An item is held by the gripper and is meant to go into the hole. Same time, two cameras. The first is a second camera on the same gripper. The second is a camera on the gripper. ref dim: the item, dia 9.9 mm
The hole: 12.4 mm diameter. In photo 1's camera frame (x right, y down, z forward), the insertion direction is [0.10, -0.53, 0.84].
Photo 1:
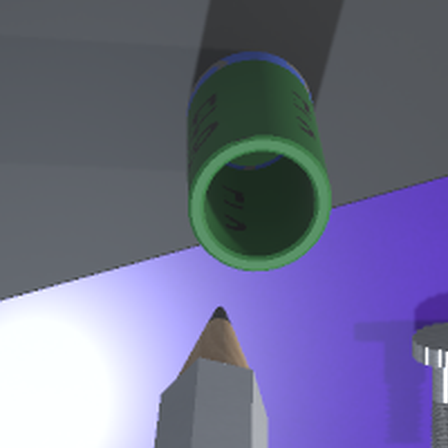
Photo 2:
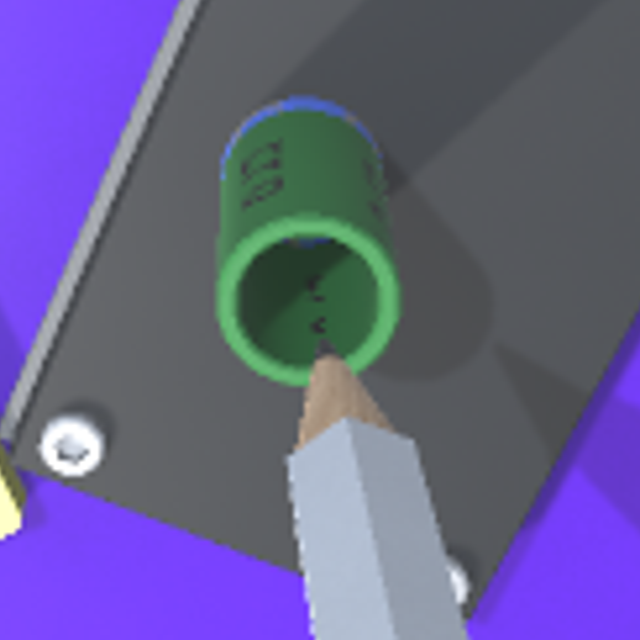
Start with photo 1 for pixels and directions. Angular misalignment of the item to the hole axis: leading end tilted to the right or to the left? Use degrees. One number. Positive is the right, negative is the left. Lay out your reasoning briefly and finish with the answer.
Leading end at (220, 310)
20 mm back along its center line: (215, 389)
If it were straight, that would be at (224, 397)
The difference has a component of 8.4 px to the left
At about 10.9 px/mm, that's 8.4 / 10.9 = 0.8 mm
Its back end leans asin(0.8 / 20) = 2° that way, so its leading end points to the right
Final answer: 2

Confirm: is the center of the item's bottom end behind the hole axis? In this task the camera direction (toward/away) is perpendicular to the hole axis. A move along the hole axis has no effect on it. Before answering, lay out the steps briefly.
Photo 1: leading end at (220, 310), hole at (259, 206)
Photo 2: leading end at (323, 343), hole at (309, 303)
Let g be the gap along the axis, d the offset away from photo 1's camera, and s the offset to the right in photo 1
s ≈ -5.0 mm
In photo 1 it looks 9.9 mm out along the axis: 0.35 g + 0.94 d + 0.03 s = 9.9
In photo 2 it looks 3.1 mm out along the axis: 0.38 g - 0.56 d + 0.74 s = 3.1
Solving: g = 21.7 mm, d = 2.6 mm
Final answer: yes

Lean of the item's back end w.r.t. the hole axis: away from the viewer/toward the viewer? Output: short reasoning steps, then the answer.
If it were straight, the item would be seen about 24° from end-on
It's seen about 21° from end-on
Its back end leans 24 - 21 = 3° toward the viewer, so its leading end points away from the viewer
Final answer: toward
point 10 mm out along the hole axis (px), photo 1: (263, 239)
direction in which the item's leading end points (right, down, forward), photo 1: [0.14, -0.49, 0.86]
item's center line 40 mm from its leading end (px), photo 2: (380, 602)
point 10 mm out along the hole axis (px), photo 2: (311, 350)
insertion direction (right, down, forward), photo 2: [0.01, -0.55, 0.83]
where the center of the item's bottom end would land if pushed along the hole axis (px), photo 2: (317, 242)
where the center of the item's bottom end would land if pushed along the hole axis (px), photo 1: (216, 233)

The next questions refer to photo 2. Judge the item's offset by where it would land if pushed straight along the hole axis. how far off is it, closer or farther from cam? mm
closer, 5.6 mm

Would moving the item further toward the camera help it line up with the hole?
No
